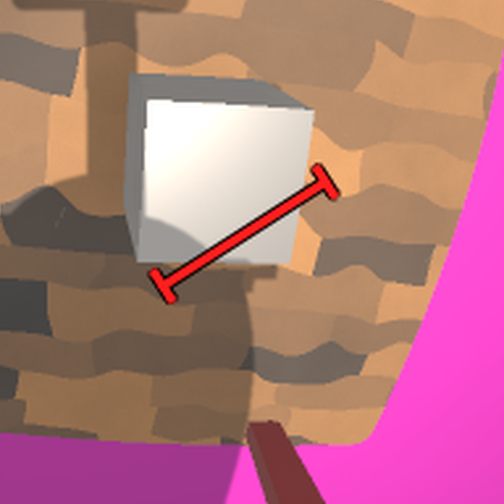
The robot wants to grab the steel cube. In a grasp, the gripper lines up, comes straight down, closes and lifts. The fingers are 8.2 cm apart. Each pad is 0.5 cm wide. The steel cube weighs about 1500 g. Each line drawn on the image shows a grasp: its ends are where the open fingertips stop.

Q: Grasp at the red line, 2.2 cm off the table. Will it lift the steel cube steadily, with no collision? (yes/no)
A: no
